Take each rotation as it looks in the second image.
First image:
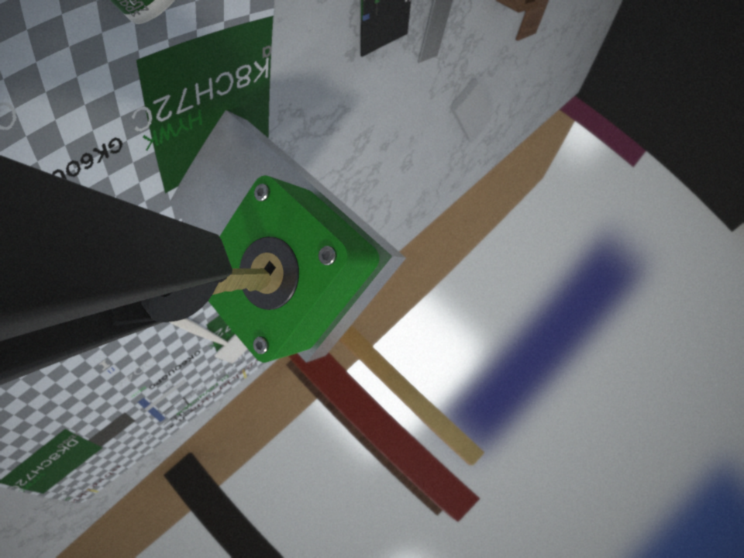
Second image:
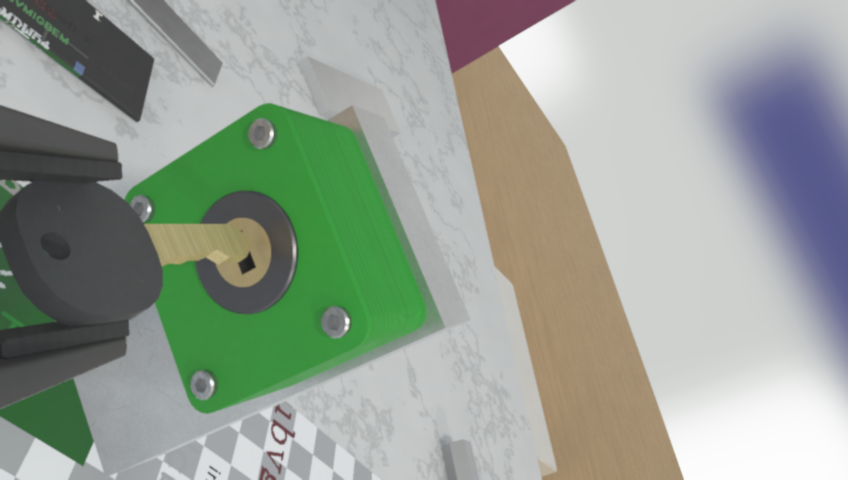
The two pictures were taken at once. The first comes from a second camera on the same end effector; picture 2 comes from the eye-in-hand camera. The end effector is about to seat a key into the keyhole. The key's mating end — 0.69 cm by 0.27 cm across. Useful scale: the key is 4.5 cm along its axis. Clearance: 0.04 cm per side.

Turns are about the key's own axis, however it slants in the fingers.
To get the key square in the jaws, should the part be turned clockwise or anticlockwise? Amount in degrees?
26.3 deg clockwise

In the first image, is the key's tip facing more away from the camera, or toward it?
Away

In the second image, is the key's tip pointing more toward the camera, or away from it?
Away

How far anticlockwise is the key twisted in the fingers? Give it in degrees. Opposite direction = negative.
26.3
